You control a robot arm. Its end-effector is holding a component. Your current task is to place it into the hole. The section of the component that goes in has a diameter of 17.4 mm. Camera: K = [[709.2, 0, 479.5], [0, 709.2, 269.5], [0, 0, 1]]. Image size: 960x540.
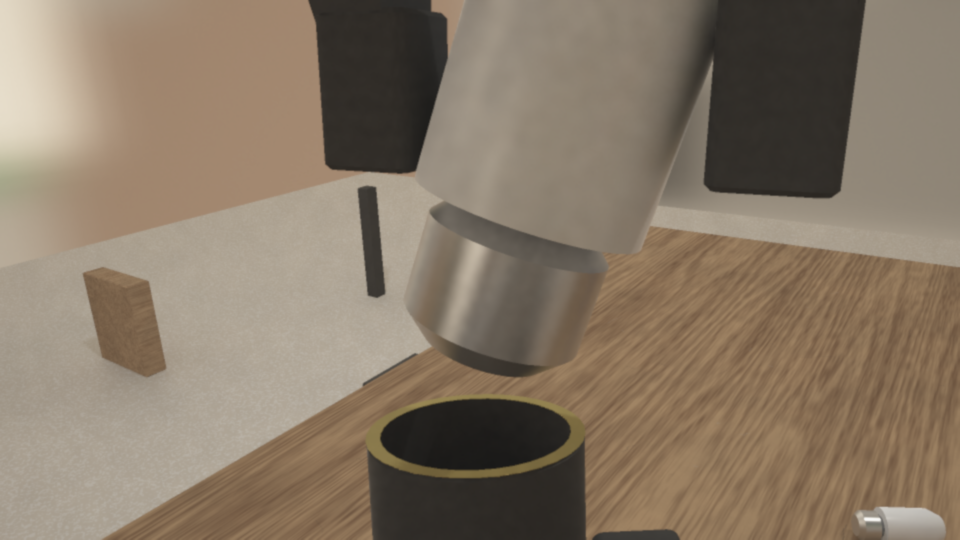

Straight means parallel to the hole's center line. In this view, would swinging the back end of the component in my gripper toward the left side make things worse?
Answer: No
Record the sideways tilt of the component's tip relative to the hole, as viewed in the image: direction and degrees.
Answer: Left, 19°
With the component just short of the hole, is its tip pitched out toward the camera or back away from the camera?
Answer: Back away from the camera
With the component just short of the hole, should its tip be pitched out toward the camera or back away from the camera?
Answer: Out toward the camera
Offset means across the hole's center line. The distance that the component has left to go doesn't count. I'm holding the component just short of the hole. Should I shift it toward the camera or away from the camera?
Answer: I should shift it toward the camera.
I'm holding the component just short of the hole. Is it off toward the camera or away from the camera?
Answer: It's off away from the camera.
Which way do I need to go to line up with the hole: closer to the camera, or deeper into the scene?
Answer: Closer to the camera.
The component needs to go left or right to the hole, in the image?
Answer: Left
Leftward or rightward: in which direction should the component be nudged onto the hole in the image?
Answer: Leftward
